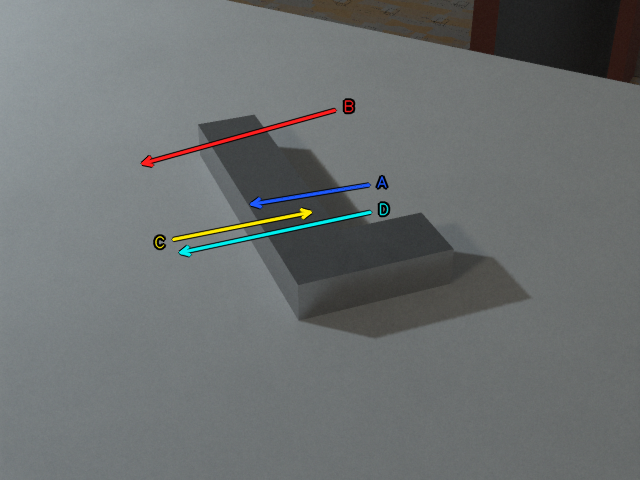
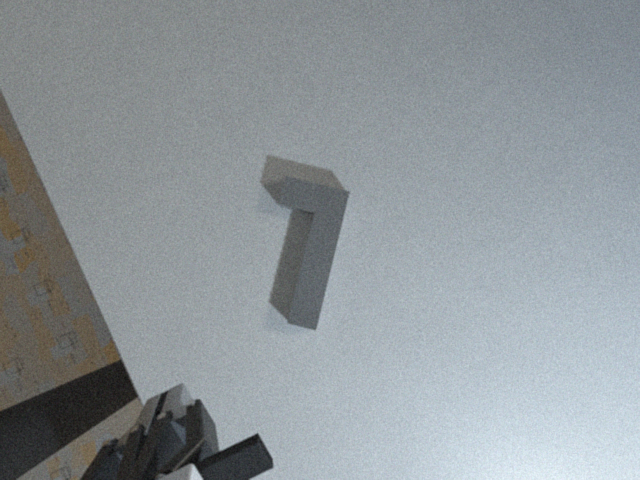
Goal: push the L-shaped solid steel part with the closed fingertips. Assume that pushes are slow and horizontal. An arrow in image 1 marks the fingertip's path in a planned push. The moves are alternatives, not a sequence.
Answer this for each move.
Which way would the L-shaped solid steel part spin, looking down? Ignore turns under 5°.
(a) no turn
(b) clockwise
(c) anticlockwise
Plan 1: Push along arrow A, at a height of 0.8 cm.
c
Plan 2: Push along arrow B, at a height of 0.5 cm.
c
